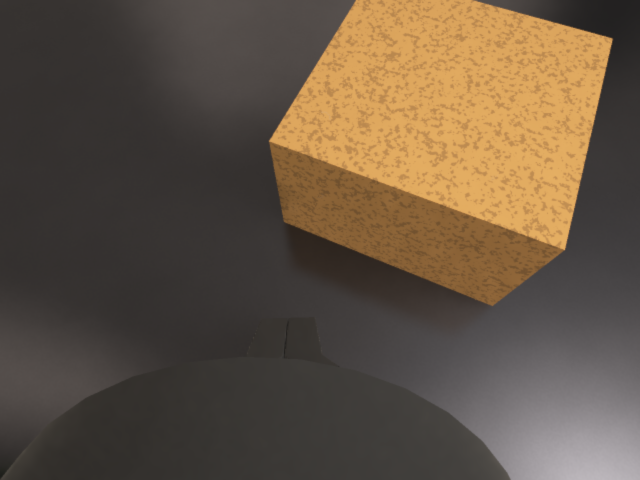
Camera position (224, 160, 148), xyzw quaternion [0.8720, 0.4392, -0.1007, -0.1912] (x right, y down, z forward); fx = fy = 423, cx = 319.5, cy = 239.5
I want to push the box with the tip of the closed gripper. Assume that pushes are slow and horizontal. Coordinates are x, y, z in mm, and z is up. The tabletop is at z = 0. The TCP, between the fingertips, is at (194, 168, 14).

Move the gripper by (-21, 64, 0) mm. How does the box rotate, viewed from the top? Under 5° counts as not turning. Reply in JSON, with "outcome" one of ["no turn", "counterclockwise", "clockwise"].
{"outcome": "no turn"}
